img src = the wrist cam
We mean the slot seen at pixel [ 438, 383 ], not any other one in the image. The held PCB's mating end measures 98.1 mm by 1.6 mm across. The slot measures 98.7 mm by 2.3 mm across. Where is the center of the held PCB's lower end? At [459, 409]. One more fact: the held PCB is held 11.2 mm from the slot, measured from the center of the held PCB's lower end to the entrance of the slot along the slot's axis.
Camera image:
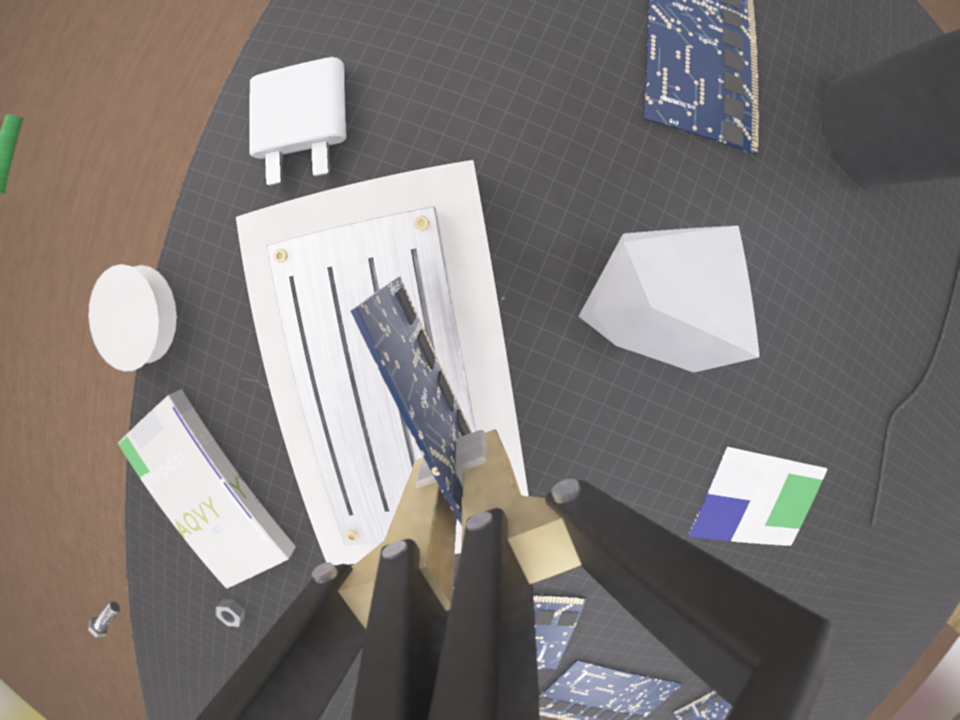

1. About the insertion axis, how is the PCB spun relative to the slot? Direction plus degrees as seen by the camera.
CCW 13°
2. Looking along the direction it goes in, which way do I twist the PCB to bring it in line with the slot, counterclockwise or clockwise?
Twist it 13° clockwise.
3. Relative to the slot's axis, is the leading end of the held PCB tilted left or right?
left
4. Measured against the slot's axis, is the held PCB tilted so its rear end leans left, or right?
right
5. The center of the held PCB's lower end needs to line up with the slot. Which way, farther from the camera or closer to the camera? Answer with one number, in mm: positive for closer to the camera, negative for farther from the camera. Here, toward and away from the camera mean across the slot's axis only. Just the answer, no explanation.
5
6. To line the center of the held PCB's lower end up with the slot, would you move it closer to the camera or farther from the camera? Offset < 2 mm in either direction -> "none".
closer
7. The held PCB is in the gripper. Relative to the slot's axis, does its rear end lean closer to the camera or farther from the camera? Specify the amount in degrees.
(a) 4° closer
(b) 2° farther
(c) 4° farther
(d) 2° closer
c
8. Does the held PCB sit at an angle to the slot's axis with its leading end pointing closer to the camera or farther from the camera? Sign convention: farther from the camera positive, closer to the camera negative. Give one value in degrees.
-4
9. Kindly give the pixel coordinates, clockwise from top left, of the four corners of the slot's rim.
[411, 254], [417, 253], [464, 497], [459, 498]
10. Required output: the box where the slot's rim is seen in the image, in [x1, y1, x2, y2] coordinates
[411, 253, 464, 498]
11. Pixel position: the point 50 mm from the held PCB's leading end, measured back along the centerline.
[459, 487]
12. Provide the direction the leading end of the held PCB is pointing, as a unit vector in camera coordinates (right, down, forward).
[-0.05, -0.27, 0.96]
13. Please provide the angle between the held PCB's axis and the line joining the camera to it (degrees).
22°
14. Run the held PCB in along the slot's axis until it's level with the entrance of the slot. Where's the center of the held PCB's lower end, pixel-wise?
[460, 399]
